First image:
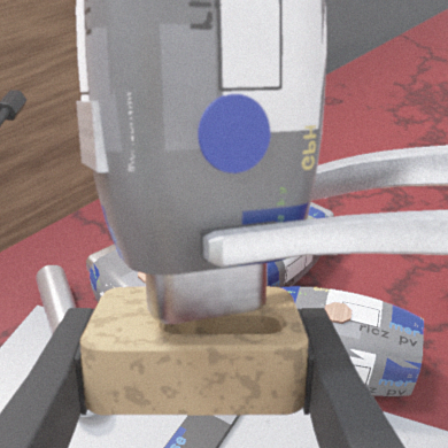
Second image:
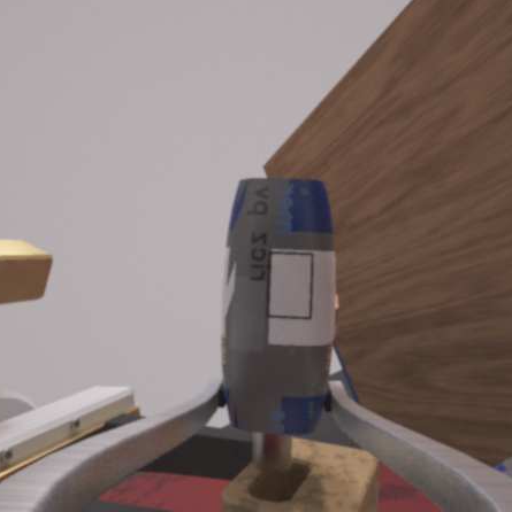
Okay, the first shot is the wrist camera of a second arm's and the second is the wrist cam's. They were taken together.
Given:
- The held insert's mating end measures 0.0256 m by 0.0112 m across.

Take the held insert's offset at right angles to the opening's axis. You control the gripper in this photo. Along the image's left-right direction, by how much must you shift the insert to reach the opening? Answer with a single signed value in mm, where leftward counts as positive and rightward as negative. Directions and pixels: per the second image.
-3.0 mm
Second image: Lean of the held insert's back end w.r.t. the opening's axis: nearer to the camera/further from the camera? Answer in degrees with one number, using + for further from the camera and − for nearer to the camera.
1
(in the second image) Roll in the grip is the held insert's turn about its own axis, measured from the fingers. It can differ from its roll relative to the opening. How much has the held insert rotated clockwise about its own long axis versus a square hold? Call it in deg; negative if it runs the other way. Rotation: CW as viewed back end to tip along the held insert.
-1
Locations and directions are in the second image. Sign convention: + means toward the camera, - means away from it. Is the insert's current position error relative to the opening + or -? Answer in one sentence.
The error is -.
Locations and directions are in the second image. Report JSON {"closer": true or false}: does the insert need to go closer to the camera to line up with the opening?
{"closer": true}
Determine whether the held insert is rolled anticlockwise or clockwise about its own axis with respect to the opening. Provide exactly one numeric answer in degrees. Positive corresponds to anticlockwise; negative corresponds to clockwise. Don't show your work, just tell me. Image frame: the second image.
21
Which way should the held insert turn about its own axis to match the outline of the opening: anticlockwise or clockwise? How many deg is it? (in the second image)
Clockwise, 21°
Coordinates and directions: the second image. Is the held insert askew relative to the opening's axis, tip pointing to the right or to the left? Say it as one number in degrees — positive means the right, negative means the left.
-2
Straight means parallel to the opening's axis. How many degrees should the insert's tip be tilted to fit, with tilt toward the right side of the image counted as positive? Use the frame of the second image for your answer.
2°
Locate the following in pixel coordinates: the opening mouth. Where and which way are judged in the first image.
(222, 321)
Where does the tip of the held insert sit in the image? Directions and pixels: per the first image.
(207, 309)
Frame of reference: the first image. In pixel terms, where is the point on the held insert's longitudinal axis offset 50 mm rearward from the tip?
(200, 60)
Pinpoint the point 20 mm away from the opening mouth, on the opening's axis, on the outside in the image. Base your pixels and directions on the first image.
(222, 234)
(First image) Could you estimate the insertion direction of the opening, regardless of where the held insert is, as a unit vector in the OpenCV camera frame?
[0.00, 0.95, 0.33]
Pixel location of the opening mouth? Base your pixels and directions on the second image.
(282, 477)
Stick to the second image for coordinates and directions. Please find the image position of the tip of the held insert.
(272, 453)
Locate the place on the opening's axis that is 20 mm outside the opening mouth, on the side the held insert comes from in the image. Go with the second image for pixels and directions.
(281, 408)
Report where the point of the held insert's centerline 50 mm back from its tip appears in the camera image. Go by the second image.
(278, 289)
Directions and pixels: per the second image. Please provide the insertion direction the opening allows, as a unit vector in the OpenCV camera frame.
[0.00, 1.00, -0.02]
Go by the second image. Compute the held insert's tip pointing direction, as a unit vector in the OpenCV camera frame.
[-0.04, 1.00, -0.03]
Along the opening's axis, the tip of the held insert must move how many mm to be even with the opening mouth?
4.8 mm
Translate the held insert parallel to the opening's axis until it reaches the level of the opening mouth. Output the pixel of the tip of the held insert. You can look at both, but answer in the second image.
(272, 469)
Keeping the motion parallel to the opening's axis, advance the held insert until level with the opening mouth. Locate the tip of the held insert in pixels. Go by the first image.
(207, 329)
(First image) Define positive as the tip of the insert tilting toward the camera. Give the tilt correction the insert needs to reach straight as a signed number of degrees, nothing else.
-2
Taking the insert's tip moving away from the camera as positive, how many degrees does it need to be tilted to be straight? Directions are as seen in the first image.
2°
